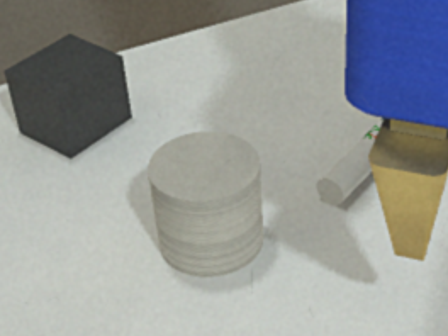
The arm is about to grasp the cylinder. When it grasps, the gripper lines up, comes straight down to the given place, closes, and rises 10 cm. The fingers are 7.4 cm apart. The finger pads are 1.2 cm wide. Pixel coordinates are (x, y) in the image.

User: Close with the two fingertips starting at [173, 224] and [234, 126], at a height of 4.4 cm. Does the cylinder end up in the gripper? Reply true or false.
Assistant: true
